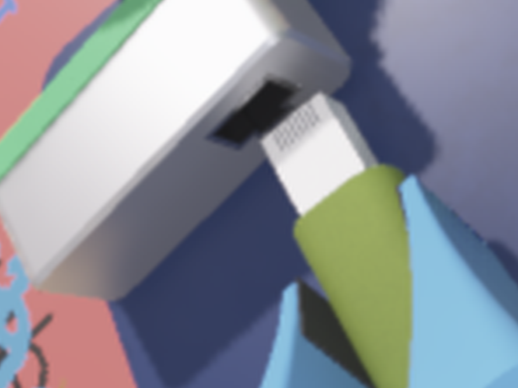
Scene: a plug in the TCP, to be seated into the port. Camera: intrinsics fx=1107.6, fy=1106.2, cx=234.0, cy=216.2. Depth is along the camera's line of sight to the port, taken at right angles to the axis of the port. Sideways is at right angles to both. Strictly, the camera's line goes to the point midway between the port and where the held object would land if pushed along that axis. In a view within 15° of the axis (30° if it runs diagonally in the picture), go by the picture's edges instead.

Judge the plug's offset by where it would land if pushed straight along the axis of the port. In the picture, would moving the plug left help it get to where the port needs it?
Yes
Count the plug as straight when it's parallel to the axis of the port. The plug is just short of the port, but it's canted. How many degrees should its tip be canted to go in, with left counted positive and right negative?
+4°
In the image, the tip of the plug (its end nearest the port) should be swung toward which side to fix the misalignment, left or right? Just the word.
left
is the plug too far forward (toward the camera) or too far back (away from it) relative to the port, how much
too far back, 3.3 mm
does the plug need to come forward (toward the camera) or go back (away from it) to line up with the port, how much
forward, 3.3 mm
